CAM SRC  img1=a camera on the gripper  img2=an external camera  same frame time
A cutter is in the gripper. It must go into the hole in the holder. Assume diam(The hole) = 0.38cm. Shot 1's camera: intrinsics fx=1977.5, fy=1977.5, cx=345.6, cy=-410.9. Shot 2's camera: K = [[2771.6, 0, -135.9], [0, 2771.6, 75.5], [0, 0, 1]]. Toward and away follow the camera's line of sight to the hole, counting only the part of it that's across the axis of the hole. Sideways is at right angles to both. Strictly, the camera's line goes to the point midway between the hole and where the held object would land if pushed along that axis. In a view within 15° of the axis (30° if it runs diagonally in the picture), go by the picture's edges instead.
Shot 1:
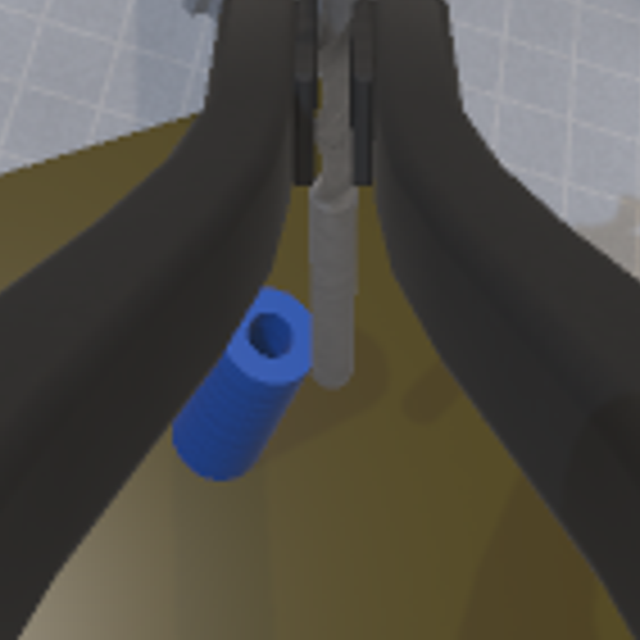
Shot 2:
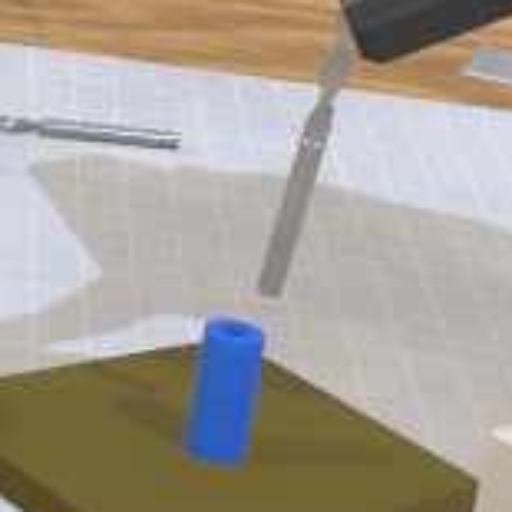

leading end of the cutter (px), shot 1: (331, 369)
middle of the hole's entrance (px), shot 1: (270, 335)
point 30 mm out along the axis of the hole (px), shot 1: (385, 122)
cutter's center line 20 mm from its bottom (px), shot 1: (333, 227)
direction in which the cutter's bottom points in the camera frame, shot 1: [-0.01, 0.76, 0.65]
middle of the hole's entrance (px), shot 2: (235, 331)
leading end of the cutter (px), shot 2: (268, 291)
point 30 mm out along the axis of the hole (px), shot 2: (273, 112)
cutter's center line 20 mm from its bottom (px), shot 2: (305, 168)
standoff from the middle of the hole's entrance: 4.4 mm
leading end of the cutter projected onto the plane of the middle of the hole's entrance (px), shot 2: (262, 322)
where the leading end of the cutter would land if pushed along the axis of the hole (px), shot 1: (315, 397)
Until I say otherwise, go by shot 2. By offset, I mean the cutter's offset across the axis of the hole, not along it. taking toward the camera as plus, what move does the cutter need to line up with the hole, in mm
+4.9 mm
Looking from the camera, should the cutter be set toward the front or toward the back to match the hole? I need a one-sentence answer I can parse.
It should be set toward the front.
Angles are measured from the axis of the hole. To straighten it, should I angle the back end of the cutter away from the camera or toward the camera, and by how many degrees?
Away from the camera, 15.5 degrees
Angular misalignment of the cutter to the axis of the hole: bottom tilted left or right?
left
